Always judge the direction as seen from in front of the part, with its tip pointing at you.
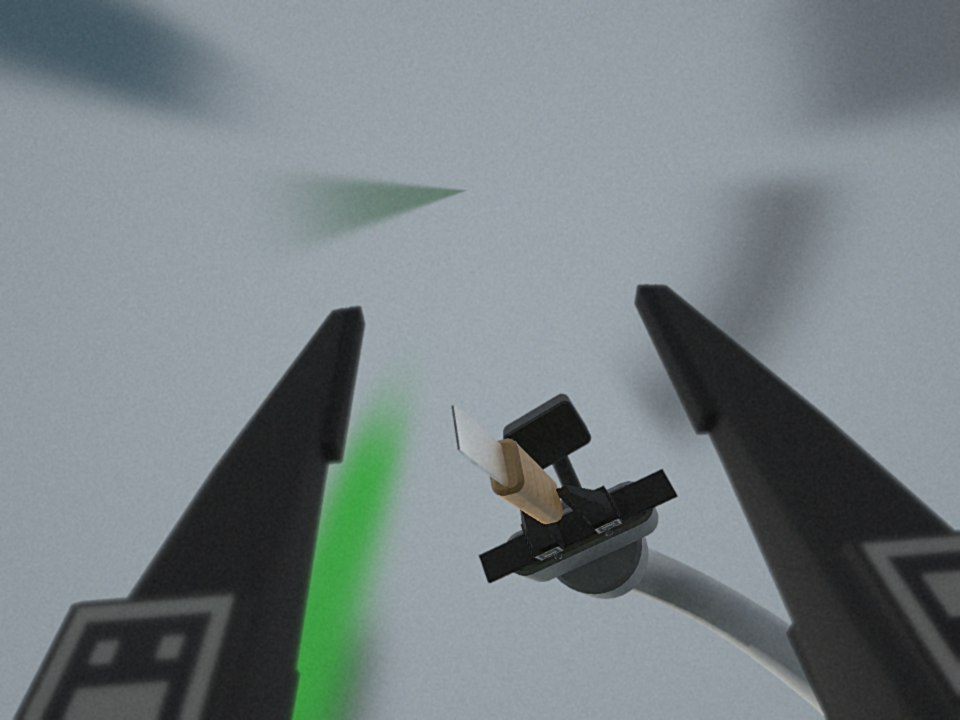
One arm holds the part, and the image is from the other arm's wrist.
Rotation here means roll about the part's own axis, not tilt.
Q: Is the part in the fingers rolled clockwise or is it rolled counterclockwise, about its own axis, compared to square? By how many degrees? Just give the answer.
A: 12° clockwise
